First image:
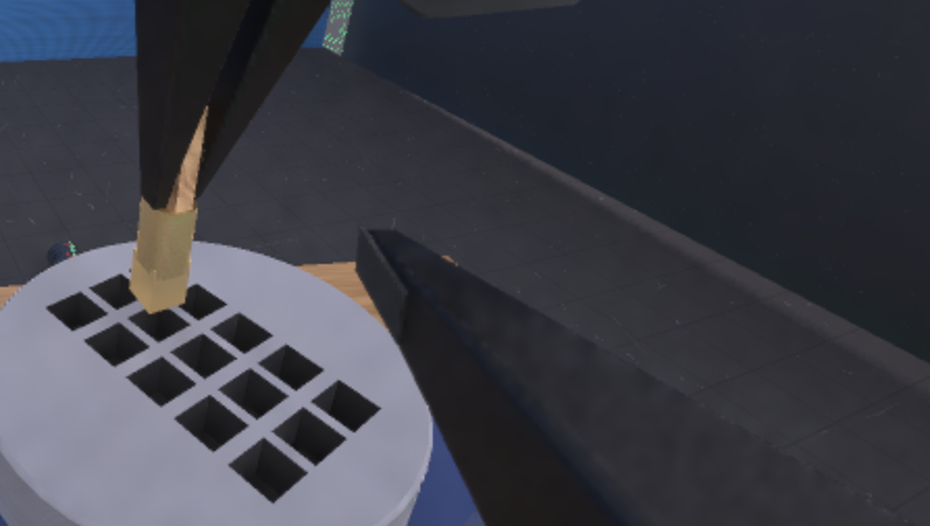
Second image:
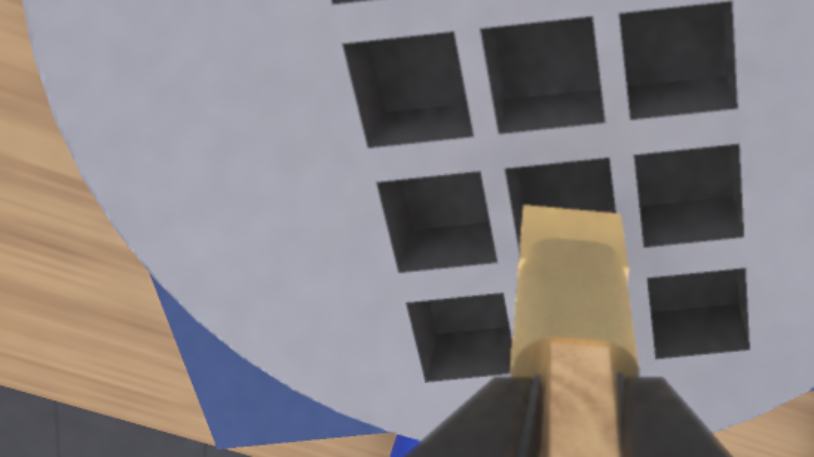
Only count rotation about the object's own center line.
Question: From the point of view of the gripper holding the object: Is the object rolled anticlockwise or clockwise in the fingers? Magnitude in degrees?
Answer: Clockwise, 7°
